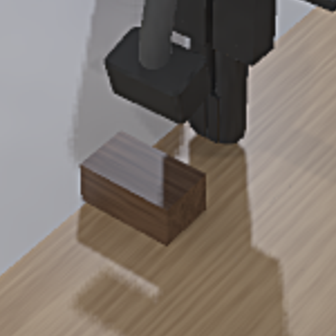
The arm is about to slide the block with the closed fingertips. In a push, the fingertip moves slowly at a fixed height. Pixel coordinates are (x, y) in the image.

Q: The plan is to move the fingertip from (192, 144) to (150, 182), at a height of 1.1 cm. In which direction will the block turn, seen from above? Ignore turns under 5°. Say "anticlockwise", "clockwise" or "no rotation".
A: no rotation
